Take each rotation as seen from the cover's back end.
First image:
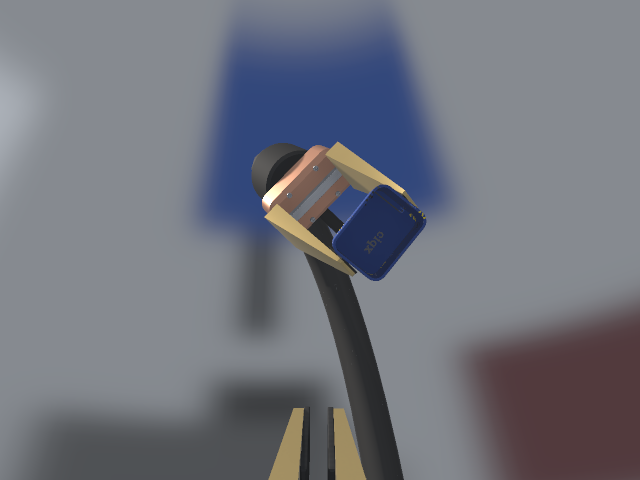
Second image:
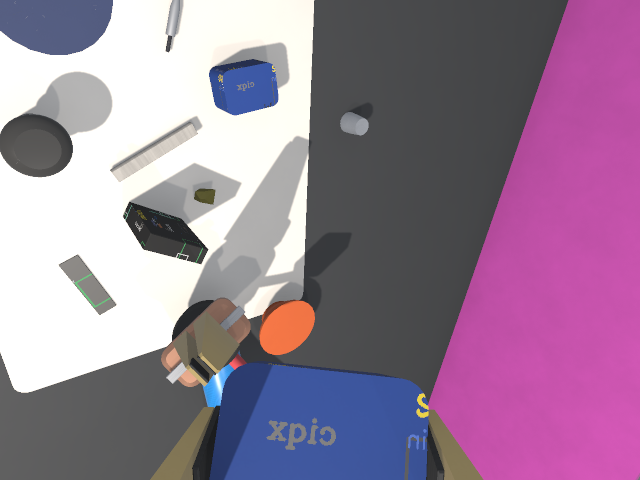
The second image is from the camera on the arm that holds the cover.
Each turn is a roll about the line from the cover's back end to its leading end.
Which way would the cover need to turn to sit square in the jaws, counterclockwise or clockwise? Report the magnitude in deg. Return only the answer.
Counterclockwise, 6 deg

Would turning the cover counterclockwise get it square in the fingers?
Yes
